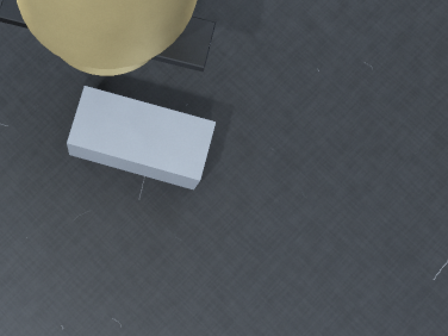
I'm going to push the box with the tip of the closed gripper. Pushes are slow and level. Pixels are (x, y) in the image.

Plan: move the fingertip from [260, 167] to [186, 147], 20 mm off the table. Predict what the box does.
It slides along with almost no turn.
